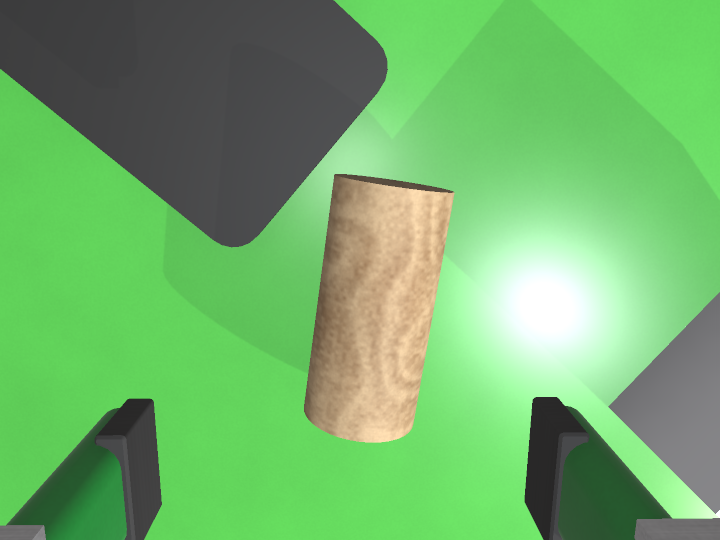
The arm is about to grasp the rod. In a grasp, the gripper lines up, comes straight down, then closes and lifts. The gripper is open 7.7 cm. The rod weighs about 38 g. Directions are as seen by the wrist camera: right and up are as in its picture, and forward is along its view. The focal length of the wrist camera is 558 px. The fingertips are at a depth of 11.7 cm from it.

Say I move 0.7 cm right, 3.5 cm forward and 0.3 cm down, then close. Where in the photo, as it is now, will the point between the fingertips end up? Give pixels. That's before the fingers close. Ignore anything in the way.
(374, 420)

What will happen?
The fingers miss it, and close on air.
